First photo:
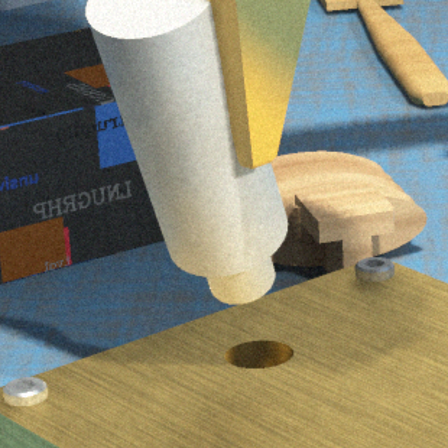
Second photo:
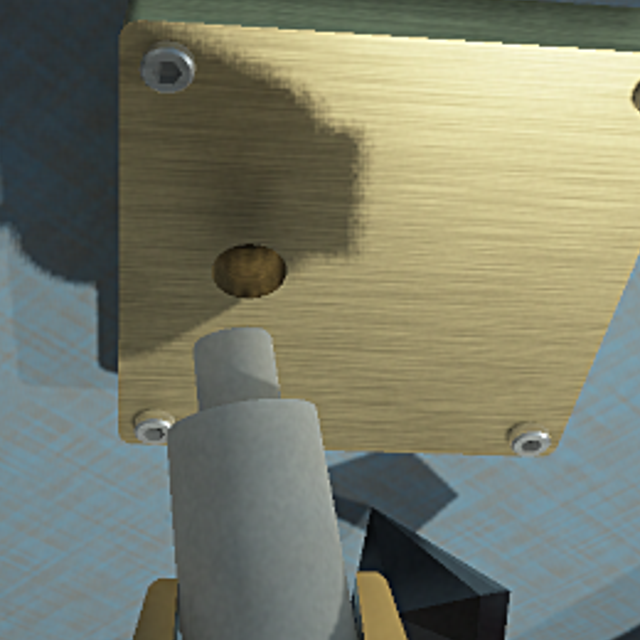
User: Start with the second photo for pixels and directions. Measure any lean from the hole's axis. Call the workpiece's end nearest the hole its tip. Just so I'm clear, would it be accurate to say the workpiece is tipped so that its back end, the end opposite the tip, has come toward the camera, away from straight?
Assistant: No
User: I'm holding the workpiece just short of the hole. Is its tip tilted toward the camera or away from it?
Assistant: Toward the camera.
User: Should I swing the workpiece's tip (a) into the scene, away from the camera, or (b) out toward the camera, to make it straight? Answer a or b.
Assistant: a
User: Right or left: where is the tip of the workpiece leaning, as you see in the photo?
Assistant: left
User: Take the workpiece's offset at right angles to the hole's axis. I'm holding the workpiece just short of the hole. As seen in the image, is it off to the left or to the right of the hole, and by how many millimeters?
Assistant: To the left, 2.1 mm
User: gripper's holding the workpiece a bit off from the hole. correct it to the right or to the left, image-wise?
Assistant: to the right
